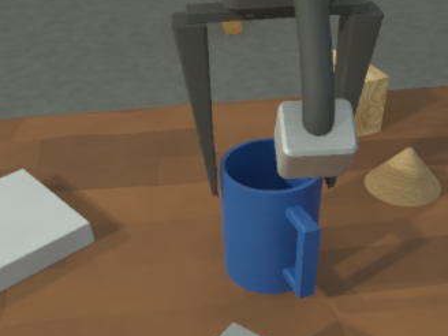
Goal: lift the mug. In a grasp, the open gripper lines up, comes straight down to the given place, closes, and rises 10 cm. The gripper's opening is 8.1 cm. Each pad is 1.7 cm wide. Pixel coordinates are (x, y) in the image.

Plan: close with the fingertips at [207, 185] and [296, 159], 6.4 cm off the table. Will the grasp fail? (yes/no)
yes
